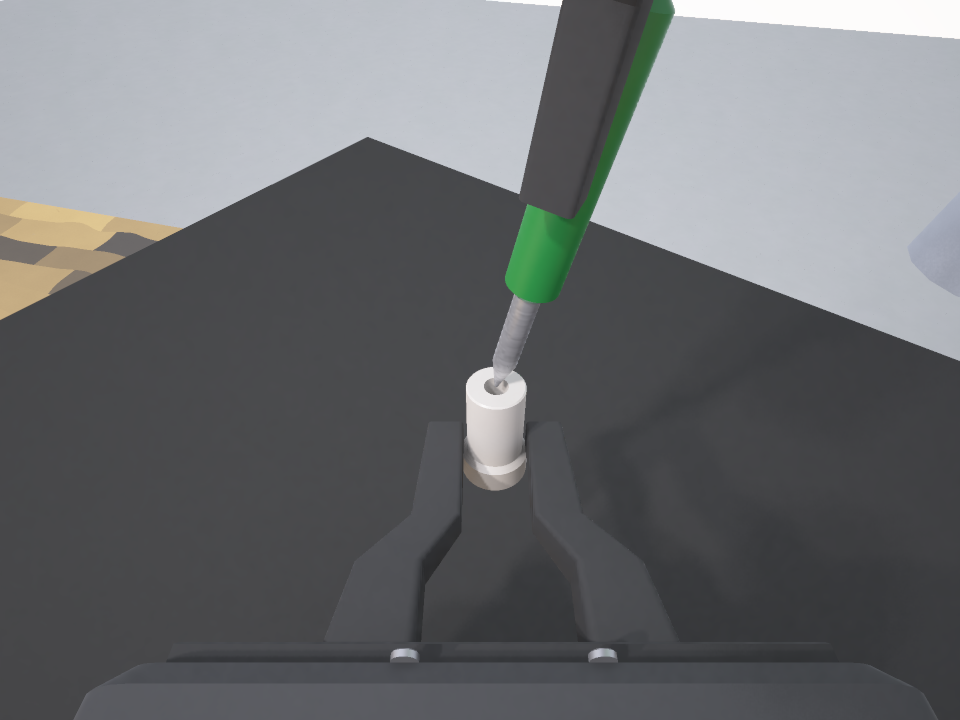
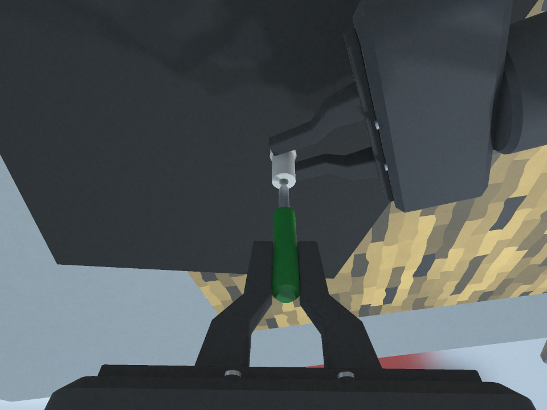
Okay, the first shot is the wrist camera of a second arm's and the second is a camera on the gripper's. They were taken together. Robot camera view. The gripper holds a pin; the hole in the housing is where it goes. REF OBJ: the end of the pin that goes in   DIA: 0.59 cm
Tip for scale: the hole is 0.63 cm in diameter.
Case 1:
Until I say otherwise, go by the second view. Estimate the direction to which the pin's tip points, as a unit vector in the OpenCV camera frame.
[0.01, -0.61, 0.79]
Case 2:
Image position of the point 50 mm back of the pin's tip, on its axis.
[284, 236]
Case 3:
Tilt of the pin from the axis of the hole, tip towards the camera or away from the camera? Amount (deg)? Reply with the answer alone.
away, 13°
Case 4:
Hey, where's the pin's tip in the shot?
[283, 182]
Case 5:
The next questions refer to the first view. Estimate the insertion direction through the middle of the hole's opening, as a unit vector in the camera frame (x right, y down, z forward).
[0.00, 0.75, 0.66]
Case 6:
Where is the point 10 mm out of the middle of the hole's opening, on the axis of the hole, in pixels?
[497, 356]
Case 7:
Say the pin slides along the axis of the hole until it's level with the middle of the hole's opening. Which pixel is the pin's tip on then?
[496, 386]
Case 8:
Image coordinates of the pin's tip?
[496, 385]
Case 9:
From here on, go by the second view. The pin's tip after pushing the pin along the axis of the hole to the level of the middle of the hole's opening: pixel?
[283, 181]
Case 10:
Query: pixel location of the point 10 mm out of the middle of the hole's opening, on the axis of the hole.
[283, 193]
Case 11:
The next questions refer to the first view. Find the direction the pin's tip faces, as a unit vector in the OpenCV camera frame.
[-0.21, 0.67, 0.71]
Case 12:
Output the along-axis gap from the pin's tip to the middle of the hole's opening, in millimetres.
0 mm
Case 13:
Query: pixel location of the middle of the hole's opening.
[496, 386]
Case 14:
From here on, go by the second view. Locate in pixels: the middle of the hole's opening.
[283, 181]
